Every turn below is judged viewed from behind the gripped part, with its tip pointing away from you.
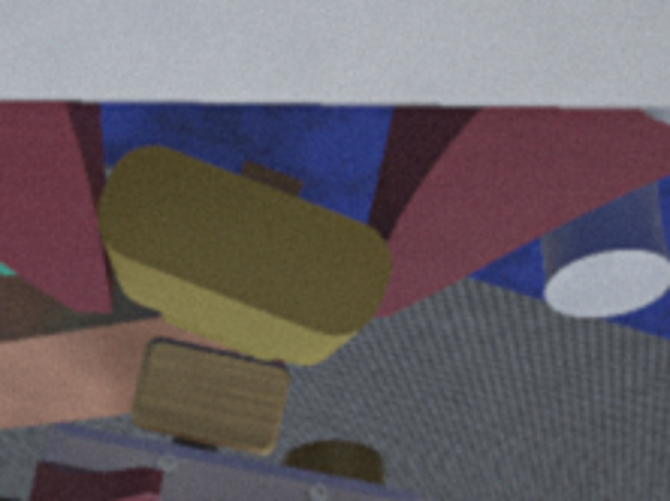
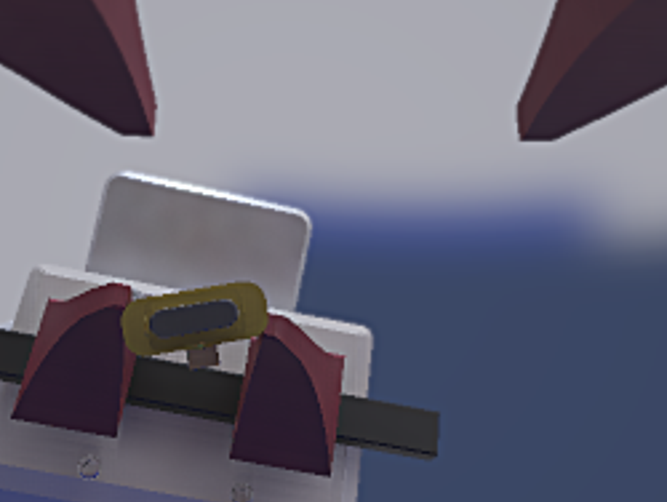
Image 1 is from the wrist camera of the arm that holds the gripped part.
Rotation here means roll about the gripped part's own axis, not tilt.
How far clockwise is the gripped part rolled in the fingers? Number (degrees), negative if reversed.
21
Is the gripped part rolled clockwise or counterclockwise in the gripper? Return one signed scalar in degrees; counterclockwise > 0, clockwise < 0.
-21
